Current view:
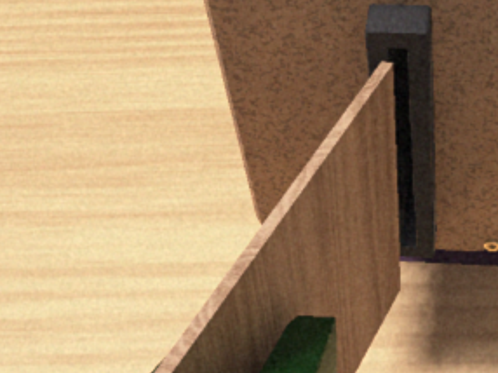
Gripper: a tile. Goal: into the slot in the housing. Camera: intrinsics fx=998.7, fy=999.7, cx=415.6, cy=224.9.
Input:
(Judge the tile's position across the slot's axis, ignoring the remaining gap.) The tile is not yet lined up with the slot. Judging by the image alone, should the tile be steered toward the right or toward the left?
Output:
Toward the right
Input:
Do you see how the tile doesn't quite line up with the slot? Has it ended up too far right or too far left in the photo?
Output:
It's ended up too far left.
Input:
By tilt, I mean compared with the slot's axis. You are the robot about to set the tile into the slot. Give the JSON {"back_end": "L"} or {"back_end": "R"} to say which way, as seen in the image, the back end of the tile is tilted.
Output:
{"back_end": "L"}
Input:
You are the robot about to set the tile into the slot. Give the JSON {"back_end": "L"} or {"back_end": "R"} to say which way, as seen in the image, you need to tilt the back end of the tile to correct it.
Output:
{"back_end": "R"}
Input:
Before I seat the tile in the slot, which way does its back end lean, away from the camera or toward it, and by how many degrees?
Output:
Toward the camera, by 8 degrees.
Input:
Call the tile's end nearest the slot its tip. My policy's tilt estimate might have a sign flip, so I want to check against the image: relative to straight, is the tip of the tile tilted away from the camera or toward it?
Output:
The tip is tilted away from the camera.
